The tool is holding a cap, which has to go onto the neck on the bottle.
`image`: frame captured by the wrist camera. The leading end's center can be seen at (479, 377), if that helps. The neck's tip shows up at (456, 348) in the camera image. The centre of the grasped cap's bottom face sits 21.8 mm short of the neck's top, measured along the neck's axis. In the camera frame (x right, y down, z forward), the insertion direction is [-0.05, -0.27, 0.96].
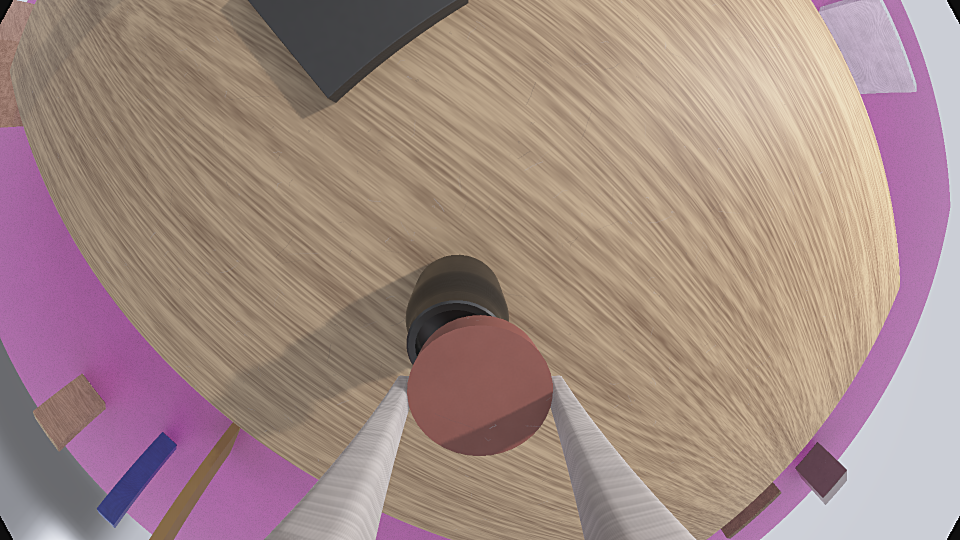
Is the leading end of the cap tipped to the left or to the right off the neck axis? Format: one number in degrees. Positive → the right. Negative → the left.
1
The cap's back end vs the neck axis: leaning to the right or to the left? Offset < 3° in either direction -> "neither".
neither
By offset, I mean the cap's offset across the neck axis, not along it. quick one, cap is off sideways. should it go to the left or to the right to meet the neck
to the left
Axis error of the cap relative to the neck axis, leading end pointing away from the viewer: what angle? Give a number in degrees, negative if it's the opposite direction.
12
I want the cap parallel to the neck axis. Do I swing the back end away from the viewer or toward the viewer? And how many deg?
away, 12°
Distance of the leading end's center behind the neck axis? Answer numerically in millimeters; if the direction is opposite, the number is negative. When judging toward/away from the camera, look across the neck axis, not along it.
2.4
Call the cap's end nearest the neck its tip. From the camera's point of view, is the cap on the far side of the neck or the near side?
The far side
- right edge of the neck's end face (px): (505, 346)
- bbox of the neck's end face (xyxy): [408, 303, 505, 388]
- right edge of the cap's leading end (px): (542, 374)
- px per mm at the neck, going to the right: 2.1
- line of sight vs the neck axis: 29°
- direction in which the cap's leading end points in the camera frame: [-0.02, -0.05, 1.00]
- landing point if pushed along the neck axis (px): (476, 352)
